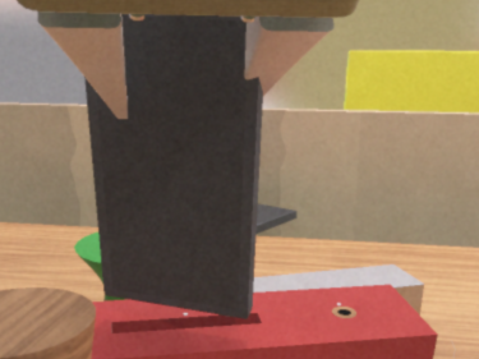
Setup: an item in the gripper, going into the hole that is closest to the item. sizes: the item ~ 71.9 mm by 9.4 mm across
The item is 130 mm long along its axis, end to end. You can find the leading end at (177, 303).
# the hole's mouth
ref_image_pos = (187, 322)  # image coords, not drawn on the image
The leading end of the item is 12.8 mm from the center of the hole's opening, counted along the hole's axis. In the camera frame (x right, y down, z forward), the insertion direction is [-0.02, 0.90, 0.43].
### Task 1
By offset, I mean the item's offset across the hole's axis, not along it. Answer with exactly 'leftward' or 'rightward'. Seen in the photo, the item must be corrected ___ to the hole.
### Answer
rightward
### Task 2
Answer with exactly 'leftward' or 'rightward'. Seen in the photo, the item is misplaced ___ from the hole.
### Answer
leftward
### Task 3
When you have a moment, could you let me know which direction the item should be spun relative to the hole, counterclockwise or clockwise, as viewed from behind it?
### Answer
Counterclockwise
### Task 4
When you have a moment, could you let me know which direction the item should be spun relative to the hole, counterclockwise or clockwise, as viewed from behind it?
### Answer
Counterclockwise
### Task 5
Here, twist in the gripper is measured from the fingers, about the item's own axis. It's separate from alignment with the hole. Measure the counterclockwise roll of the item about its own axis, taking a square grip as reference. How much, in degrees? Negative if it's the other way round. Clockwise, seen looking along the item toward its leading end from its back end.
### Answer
-25
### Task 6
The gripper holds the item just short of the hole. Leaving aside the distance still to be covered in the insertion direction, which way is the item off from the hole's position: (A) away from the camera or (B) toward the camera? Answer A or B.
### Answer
B
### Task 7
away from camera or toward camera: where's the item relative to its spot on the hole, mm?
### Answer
toward camera, 3.6 mm
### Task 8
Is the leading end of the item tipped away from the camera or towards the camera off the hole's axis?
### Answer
away
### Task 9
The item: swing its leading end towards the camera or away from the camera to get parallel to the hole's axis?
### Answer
towards
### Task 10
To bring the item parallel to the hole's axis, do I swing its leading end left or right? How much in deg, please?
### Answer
0°
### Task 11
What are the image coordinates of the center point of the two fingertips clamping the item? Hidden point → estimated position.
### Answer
(181, 114)
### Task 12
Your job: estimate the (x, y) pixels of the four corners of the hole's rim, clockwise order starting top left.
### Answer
(111, 322), (257, 312), (262, 323), (110, 333)
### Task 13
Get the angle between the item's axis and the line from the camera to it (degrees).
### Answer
60°
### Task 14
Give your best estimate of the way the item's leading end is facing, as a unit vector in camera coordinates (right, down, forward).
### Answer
[-0.03, 0.88, 0.47]
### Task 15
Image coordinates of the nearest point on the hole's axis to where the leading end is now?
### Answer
(186, 299)
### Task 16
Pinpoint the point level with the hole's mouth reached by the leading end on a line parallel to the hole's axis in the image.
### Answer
(177, 326)
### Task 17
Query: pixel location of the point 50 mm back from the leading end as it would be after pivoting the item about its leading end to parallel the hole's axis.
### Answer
(174, 203)
